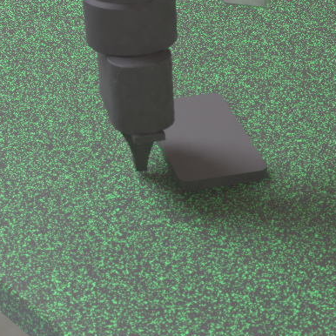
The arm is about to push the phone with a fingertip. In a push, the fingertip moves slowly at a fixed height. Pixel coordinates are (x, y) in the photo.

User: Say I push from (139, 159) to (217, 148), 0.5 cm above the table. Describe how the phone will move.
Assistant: It slides, and turns counterclockwise by about 25° (seen from above).
